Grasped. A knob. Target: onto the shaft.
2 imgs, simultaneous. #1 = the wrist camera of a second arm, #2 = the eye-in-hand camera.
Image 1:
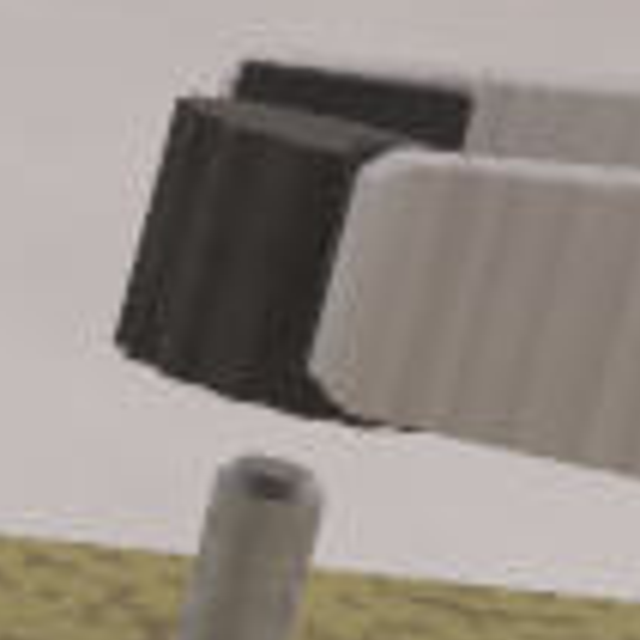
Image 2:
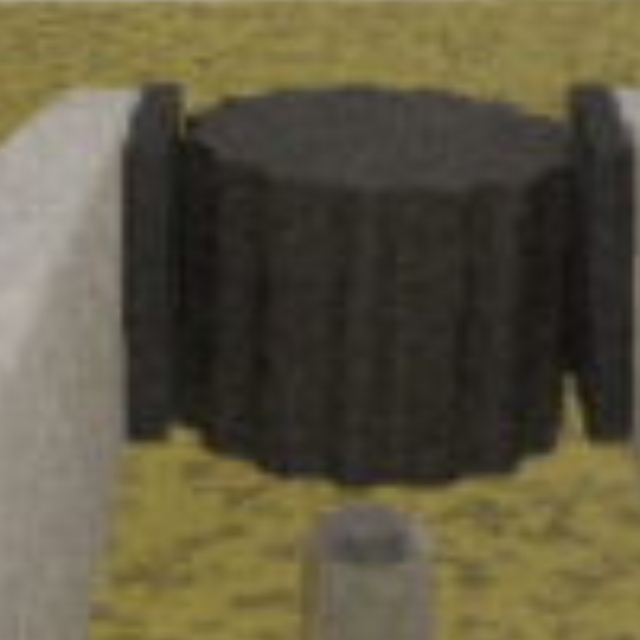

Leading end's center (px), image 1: (275, 382)
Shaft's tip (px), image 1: (276, 467)
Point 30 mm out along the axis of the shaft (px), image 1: (387, 30)
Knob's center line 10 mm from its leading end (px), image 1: (316, 237)
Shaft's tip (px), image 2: (367, 520)
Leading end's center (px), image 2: (368, 414)
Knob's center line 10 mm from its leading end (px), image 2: (376, 249)
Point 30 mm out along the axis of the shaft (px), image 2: (368, 8)
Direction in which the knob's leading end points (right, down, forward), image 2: [-0.05, 0.97, 0.22]
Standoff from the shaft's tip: 5.9 mm
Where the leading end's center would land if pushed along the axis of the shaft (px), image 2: (368, 511)
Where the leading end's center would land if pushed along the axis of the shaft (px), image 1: (255, 464)

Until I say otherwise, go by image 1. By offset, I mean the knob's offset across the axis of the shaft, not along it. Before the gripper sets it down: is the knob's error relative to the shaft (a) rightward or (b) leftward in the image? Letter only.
b

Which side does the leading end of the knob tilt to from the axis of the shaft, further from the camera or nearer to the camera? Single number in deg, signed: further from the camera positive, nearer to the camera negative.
-4

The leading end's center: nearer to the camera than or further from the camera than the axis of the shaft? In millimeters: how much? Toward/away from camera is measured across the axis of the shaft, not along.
0.5 mm nearer

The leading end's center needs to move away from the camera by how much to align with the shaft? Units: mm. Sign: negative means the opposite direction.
0.5

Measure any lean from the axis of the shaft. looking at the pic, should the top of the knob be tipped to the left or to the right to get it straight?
left
